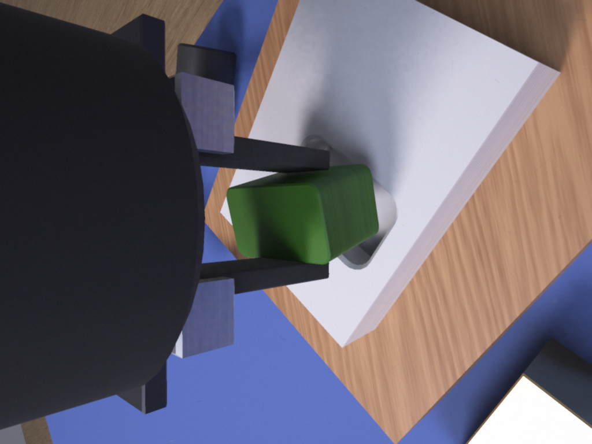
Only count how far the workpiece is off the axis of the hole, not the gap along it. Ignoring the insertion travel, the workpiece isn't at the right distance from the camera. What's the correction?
Move it farther from the camera.
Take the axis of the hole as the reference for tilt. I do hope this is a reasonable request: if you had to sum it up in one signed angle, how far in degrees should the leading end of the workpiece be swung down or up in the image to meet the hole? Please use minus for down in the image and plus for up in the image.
-9°
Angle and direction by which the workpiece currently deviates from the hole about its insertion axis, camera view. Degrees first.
37° counterclockwise
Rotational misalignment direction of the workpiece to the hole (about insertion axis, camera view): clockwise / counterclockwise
counterclockwise
